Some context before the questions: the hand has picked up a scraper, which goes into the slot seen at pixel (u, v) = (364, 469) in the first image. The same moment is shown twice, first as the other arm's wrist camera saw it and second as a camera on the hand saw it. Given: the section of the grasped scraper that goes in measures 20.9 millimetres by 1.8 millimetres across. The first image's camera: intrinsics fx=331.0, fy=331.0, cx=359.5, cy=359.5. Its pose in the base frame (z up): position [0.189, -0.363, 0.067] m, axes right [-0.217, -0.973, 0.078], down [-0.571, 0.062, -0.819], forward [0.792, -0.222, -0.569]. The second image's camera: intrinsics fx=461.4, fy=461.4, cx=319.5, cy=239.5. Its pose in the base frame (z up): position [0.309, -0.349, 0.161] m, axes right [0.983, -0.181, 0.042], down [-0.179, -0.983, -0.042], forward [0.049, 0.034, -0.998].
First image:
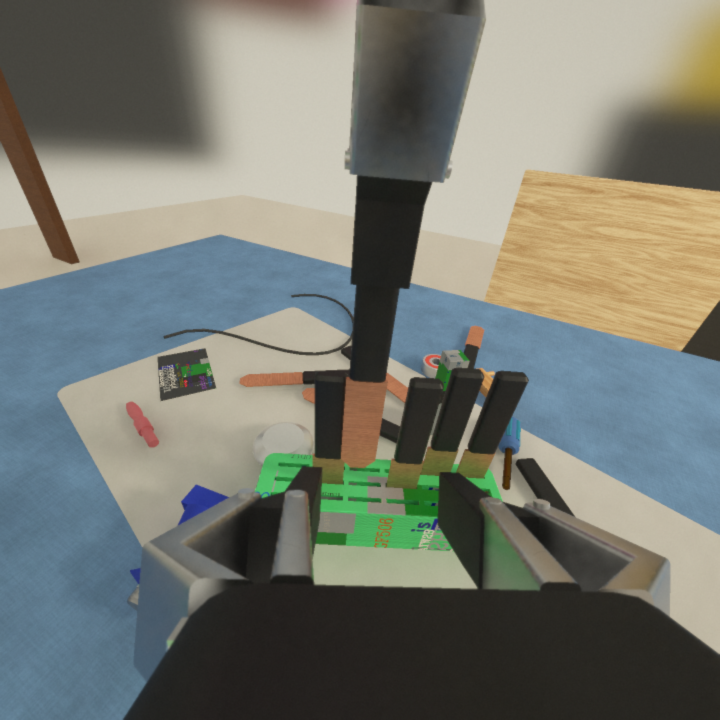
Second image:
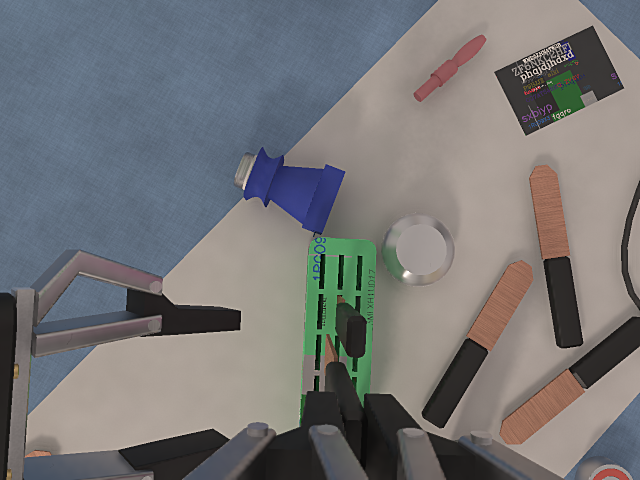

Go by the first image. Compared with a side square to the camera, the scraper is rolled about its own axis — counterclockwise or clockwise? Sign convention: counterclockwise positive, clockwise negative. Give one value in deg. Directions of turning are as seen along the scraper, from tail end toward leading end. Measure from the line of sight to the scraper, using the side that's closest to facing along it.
4
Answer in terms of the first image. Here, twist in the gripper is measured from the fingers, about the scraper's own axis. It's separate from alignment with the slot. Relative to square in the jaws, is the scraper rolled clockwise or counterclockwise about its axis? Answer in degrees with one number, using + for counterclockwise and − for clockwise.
0
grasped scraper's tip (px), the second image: [325, 350]
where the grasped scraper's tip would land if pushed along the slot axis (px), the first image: [353, 495]
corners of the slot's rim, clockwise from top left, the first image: [349, 466], [380, 468], [380, 472], [349, 470]
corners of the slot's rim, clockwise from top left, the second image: [353, 336], [358, 336], [357, 371], [352, 371]
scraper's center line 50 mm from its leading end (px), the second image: [331, 371]
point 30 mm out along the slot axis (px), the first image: [368, 441]
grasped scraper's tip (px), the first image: [357, 467]
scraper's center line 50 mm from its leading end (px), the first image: [363, 407]
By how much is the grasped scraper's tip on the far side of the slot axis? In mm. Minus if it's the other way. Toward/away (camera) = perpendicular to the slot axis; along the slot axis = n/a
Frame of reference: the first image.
-21.5
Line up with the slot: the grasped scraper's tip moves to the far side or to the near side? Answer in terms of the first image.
far side
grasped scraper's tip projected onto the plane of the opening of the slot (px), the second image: [323, 340]
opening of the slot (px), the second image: [355, 354]
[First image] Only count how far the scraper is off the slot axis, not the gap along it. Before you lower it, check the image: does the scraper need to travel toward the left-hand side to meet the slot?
No
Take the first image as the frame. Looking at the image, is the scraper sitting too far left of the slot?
Yes
